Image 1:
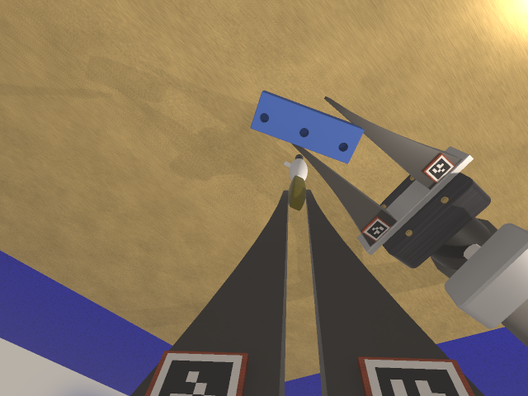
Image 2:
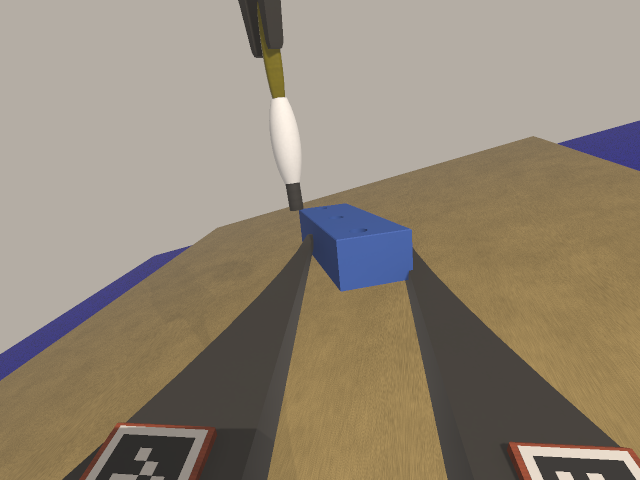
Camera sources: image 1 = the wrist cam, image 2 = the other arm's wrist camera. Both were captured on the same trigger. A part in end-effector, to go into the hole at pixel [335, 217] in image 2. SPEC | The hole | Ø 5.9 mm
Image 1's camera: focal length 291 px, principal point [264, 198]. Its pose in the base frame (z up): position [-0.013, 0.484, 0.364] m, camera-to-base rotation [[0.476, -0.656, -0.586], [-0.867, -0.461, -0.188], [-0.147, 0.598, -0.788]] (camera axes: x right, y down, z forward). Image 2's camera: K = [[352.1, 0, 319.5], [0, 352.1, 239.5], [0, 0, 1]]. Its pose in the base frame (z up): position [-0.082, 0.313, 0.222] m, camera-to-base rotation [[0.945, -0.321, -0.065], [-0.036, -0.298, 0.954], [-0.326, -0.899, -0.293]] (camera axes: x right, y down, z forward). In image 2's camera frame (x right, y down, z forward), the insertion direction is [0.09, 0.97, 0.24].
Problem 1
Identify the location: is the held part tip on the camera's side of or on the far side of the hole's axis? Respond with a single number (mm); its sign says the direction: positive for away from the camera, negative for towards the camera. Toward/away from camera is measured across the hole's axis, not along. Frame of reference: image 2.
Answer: -5.5
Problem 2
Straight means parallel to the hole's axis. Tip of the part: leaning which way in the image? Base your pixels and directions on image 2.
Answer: Right
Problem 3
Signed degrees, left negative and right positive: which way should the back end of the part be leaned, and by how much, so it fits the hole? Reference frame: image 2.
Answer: +3°
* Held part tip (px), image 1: [299, 157]
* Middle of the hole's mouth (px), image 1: [304, 132]
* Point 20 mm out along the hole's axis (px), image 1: [305, 139]
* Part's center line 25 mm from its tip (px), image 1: [298, 171]
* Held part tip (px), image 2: [296, 209]
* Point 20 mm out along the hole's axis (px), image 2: [331, 165]
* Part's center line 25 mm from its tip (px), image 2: [285, 140]
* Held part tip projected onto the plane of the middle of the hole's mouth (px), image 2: [298, 223]
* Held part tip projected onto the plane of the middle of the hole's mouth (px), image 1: [299, 155]
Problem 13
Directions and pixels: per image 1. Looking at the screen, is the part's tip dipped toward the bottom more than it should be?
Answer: No
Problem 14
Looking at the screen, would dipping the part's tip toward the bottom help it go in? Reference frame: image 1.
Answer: Yes
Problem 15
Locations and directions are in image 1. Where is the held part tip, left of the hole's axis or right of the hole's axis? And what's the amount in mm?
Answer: 2.5 mm left
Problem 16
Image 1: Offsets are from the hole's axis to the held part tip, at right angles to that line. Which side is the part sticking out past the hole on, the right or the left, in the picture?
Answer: left
